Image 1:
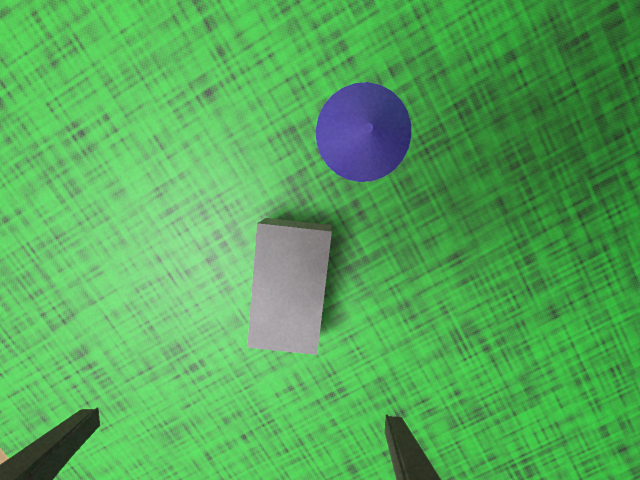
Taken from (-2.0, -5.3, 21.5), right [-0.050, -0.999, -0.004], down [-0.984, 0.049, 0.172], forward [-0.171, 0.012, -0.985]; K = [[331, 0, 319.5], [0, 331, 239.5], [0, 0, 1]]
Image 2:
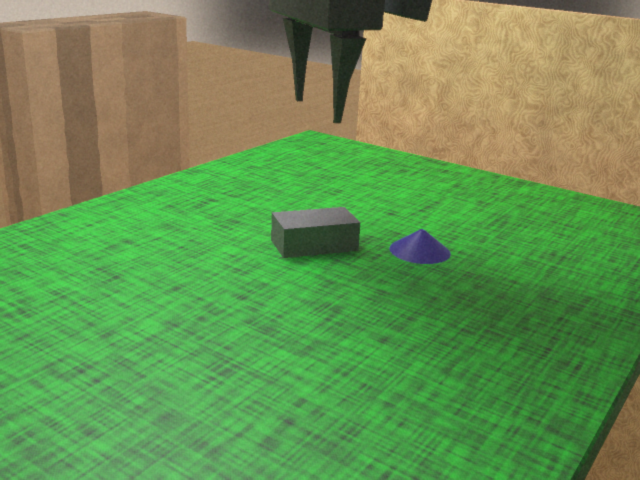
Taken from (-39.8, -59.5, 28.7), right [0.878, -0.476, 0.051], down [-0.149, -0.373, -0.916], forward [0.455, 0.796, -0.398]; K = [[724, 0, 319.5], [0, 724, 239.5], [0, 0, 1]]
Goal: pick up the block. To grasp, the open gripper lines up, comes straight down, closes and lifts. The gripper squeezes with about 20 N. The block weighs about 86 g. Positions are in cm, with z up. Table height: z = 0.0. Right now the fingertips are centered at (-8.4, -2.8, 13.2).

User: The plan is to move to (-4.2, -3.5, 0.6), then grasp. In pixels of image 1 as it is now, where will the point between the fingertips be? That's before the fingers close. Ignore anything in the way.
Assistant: (294, 219)

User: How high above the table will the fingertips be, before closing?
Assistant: 0.6 cm

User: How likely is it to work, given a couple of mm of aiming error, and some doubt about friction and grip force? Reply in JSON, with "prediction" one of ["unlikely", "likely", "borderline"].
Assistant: {"prediction": "borderline"}
